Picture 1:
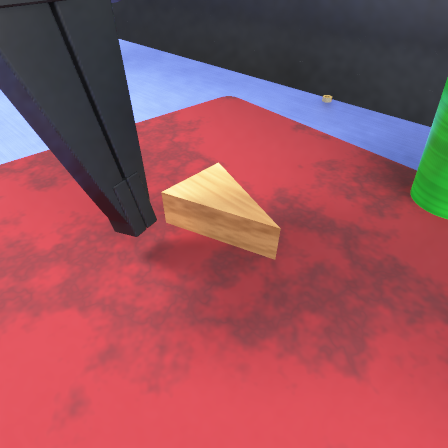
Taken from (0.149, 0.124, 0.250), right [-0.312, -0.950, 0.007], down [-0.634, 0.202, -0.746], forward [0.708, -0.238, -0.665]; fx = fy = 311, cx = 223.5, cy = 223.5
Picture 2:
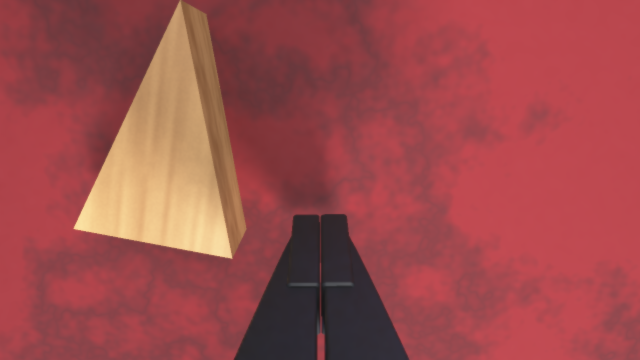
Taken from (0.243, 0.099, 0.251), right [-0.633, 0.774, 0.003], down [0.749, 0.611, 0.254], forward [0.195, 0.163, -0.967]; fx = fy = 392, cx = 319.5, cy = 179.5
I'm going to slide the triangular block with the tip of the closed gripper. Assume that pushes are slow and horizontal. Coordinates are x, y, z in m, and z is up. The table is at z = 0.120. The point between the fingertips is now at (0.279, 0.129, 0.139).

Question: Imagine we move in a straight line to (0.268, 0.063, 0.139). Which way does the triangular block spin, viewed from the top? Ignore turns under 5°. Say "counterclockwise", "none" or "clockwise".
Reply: counterclockwise
